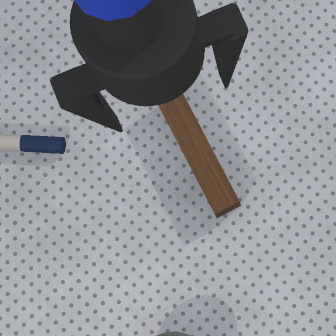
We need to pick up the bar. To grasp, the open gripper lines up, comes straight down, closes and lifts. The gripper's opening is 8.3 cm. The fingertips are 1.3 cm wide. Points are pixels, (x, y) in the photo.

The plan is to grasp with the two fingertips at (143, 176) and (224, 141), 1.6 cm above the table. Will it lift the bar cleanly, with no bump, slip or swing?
Yes.
